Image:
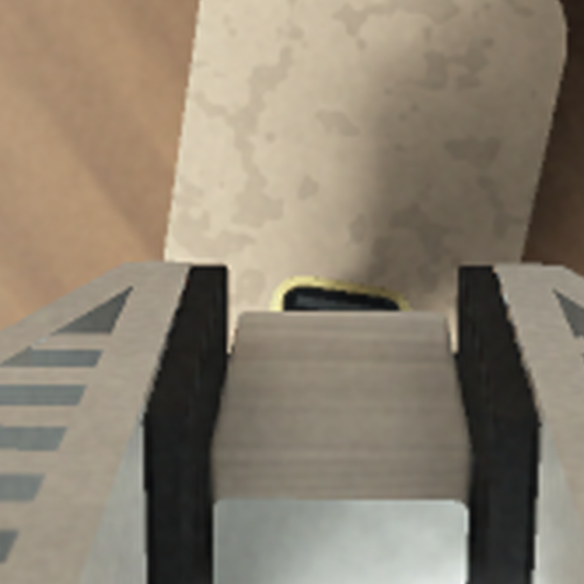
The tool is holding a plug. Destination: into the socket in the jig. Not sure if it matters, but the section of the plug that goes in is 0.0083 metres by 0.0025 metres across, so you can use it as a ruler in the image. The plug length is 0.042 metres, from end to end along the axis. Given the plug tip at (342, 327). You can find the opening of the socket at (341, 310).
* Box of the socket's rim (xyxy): [281, 284, 401, 336]
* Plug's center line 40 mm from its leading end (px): (340, 535)
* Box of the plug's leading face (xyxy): [285, 309, 399, 344]
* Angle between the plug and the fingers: 0 degrees
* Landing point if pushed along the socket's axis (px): (341, 314)

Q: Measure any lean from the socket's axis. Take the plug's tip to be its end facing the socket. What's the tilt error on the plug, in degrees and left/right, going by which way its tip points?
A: 2° right

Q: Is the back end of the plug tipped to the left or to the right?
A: left

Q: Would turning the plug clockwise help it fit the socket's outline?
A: Yes.

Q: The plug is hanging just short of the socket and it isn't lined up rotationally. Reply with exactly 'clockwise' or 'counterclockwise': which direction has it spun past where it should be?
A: counterclockwise

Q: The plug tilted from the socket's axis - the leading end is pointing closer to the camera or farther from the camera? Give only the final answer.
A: Farther

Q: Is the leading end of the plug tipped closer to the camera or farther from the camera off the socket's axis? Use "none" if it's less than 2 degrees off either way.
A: Farther

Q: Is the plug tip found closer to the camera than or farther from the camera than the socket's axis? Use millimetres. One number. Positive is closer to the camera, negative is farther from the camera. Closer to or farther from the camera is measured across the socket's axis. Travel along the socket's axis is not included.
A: -0.3
